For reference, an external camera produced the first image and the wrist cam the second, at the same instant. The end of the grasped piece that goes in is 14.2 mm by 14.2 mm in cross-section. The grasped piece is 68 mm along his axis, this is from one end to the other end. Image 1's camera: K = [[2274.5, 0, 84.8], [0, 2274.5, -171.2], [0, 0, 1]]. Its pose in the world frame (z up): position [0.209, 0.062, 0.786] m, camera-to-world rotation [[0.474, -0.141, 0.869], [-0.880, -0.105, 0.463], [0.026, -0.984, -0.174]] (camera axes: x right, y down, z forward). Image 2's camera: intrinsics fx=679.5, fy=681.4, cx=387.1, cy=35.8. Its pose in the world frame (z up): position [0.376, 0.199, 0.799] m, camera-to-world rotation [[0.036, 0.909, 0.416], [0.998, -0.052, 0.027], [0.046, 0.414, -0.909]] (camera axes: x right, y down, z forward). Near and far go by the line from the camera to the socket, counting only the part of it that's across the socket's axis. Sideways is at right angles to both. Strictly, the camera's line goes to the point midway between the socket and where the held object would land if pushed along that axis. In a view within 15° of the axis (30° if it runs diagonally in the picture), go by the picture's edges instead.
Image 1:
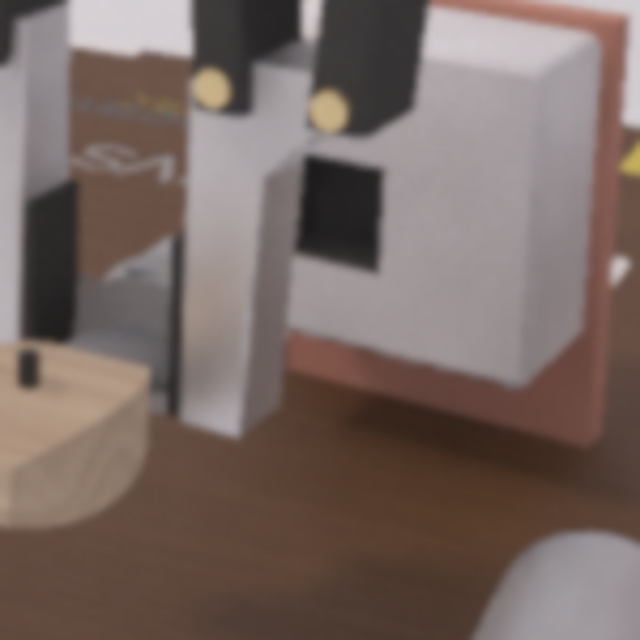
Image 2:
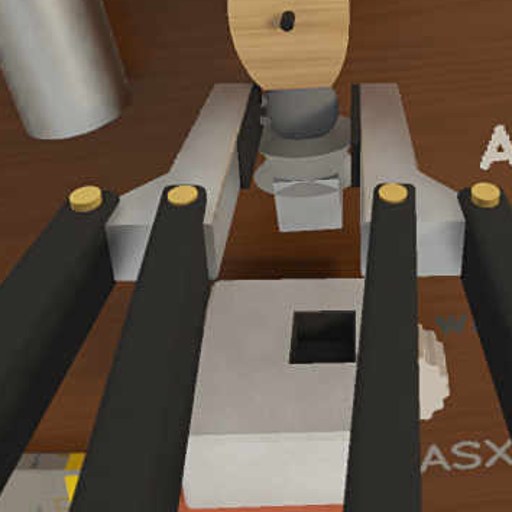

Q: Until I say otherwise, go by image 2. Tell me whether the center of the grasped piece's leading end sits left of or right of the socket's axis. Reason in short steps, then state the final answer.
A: Tip at (312, 210), socket at (323, 335)
Gap along the axis ≈ 40.6 mm
Pushed straight in, it lands at (316, 336)
Its miss has a component of 7.7 px left
Scale that way ≈ 3.86 px/mm
Offset = 7.7 / 3.86 = 2.0 mm
Answer: left

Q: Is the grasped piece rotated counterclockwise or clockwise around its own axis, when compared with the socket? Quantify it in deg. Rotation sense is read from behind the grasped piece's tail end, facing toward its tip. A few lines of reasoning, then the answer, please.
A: Across its tip, its midline runs from (284, 212) to (341, 209)
Matched to the socket, that would run from (284, 212) to (341, 209)
So it's rolled about 0°
Answer: 0°

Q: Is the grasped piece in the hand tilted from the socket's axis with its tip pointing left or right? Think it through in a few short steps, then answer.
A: Tip at (312, 210)
50 mm back along its center line: (292, 16)
If it were straight, that would be at (307, 14)
The difference has a component of 15.3 px left
At about 4.92 px/mm, that's 15.3 / 4.92 = 3.1 mm
Its tail end leans asin(3.1 / 50) = 4° that way, so its tip points right
Answer: right
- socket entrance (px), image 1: (331, 211)
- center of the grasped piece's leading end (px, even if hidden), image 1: (216, 294)
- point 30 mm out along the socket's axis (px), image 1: (239, 269)
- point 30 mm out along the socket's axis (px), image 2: (321, 245)
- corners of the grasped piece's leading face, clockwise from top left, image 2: (286, 194), (341, 190), (340, 228), (281, 232)
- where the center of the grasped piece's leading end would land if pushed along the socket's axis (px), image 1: (343, 213)

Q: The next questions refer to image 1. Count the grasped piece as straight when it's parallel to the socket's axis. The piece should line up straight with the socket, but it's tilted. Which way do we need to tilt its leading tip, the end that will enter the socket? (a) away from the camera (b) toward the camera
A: b
